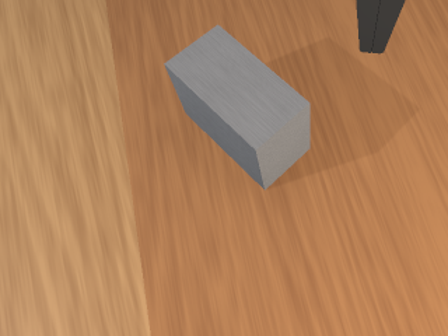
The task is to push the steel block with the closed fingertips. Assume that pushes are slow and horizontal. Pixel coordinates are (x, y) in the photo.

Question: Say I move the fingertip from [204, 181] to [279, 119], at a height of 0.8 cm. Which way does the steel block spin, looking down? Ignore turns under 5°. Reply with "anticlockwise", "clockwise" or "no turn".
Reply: anticlockwise

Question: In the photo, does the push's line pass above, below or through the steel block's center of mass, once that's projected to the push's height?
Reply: Below it

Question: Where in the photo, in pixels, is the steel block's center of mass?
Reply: [241, 108]
